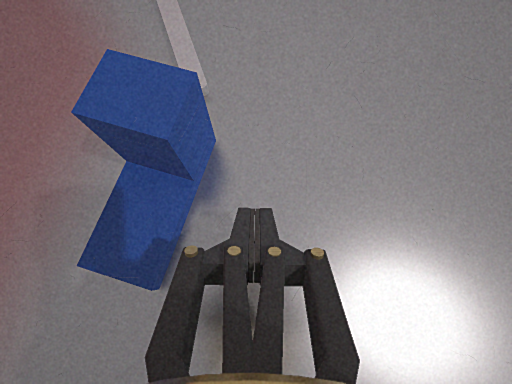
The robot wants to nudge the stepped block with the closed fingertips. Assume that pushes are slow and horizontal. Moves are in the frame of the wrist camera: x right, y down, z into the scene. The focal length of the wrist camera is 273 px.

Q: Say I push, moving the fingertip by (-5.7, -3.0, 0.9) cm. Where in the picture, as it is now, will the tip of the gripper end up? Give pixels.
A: (141, 155)

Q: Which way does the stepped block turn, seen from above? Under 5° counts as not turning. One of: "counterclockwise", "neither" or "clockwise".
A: neither

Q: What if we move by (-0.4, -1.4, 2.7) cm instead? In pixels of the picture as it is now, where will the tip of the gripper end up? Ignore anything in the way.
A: (248, 188)

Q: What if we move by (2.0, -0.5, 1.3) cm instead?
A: (293, 205)

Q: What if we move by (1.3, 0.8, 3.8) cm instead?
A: (276, 224)

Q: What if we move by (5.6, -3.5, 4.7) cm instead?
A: (342, 156)

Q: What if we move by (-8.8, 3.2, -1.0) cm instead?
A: (52, 293)

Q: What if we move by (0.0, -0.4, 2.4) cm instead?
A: (255, 206)
